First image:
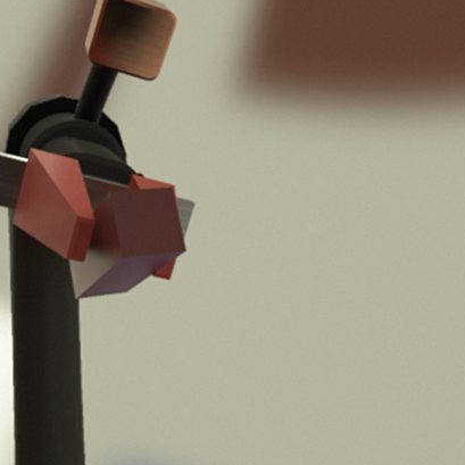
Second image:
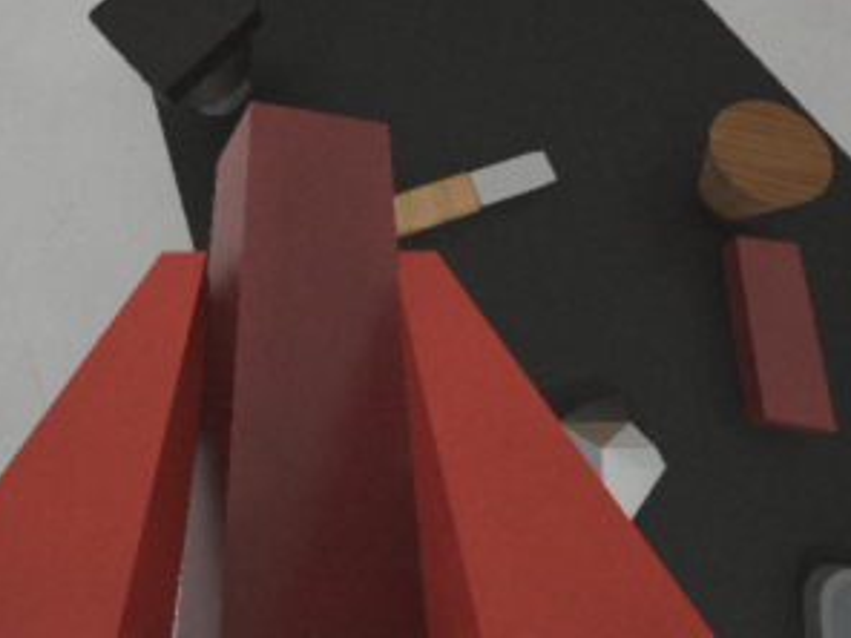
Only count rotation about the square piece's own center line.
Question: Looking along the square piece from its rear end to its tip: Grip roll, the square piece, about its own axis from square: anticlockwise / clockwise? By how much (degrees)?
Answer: Clockwise, 18°
